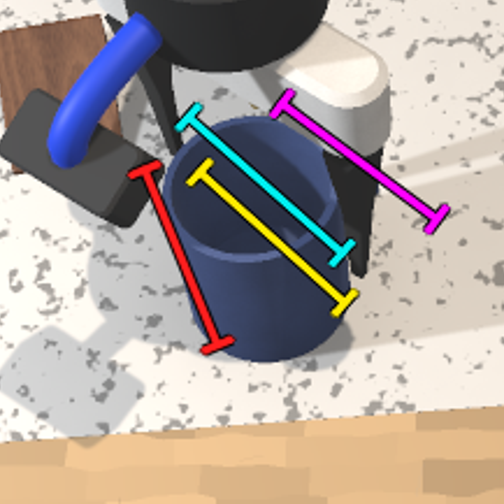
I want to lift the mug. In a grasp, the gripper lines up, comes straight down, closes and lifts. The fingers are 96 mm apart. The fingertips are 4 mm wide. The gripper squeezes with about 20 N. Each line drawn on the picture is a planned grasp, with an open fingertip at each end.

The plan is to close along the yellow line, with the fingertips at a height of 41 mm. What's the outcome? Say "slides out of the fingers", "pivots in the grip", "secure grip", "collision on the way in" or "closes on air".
secure grip
